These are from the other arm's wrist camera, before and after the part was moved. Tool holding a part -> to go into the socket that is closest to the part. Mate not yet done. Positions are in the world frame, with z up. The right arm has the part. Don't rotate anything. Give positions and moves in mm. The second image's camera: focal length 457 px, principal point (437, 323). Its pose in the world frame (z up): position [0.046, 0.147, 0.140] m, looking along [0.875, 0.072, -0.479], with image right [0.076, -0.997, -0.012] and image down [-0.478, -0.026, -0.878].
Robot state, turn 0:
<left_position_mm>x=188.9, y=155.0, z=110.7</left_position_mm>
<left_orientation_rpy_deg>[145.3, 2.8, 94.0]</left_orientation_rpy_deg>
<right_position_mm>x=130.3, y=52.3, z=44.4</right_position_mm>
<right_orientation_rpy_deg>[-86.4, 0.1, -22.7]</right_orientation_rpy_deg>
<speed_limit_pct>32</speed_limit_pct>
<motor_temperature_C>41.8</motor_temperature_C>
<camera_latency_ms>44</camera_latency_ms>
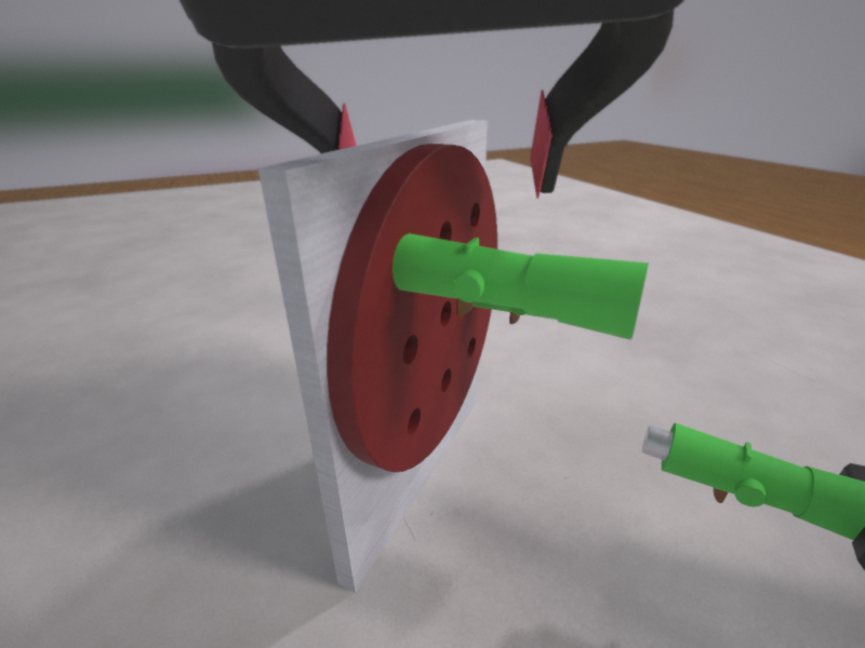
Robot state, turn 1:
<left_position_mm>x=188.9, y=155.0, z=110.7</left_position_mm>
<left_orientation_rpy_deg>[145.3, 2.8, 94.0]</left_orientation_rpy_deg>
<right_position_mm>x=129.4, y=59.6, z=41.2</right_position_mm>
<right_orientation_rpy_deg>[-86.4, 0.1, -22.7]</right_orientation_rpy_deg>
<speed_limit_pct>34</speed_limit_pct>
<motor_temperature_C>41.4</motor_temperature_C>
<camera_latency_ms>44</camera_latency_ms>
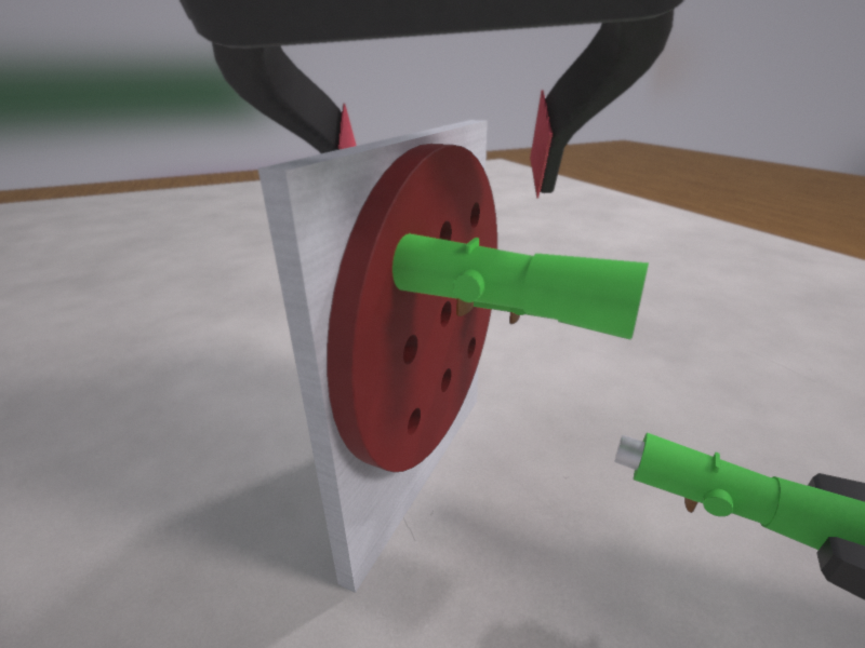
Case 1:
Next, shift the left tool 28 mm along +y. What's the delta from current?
x=0.0, y=28.0, z=0.0
